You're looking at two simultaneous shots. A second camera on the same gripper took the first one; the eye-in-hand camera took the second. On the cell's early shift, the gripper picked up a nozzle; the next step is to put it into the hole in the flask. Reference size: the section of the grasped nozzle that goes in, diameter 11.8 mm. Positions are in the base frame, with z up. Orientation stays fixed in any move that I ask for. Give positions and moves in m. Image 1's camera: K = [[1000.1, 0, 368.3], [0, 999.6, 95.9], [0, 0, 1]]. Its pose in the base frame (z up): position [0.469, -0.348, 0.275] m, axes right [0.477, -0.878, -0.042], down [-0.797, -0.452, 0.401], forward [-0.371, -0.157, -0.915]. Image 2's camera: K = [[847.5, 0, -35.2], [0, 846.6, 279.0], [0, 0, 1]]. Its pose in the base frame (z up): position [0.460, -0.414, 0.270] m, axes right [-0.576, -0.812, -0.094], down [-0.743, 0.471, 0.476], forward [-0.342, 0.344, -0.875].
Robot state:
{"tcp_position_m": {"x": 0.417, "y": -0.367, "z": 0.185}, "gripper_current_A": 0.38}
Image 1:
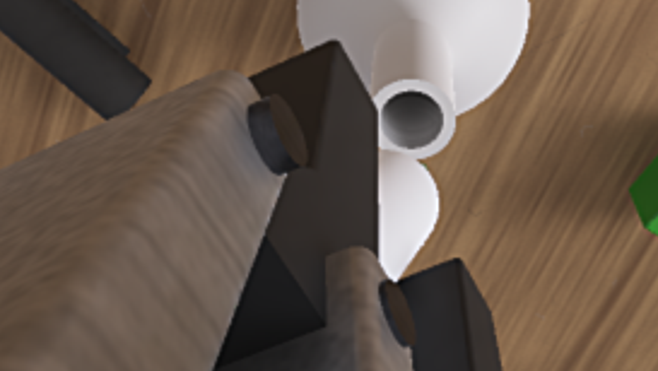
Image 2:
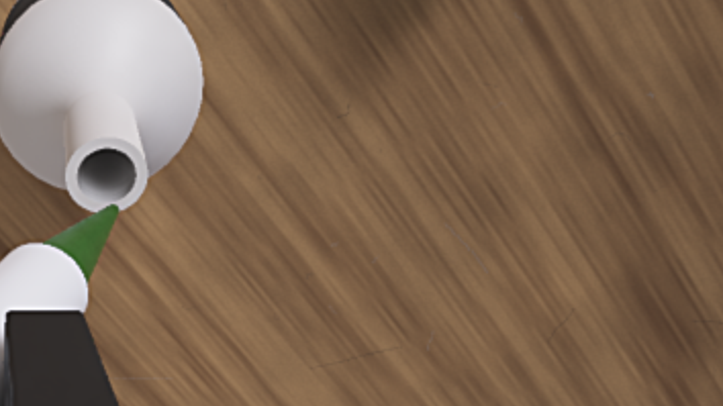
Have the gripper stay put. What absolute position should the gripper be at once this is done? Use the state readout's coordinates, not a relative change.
{"x": 0.417, "y": -0.367, "z": 0.185}
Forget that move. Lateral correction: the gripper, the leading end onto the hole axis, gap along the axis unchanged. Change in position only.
{"x": -0.001, "y": 0.001, "z": 0.000}
